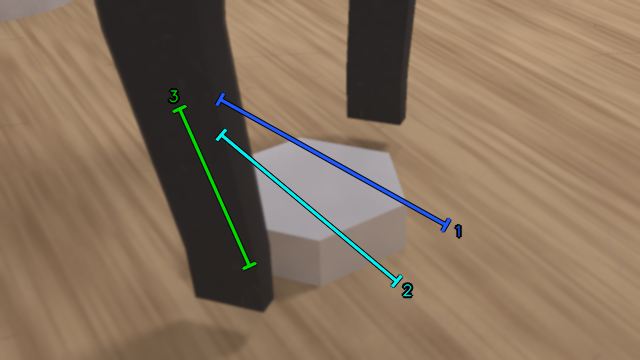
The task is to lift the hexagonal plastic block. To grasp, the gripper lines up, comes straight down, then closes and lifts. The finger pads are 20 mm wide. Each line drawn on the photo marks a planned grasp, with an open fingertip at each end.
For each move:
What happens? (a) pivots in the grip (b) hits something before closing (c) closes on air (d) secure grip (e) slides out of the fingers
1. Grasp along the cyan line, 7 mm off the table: d
